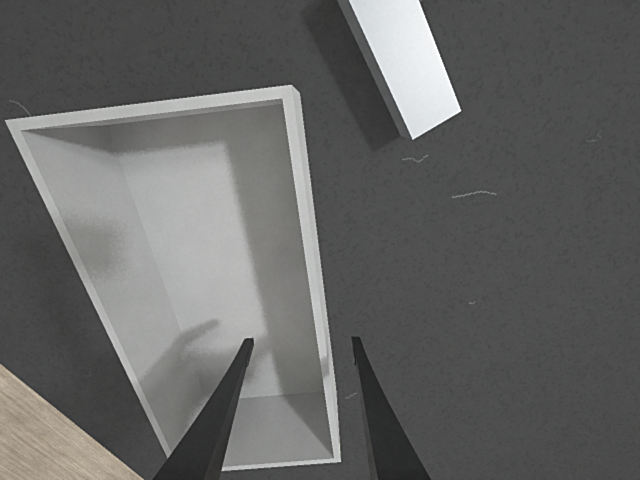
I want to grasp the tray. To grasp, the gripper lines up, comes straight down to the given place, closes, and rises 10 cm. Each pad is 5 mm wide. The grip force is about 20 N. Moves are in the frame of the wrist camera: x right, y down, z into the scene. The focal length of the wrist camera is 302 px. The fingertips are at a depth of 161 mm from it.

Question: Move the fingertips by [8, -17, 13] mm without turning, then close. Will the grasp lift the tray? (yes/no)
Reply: yes
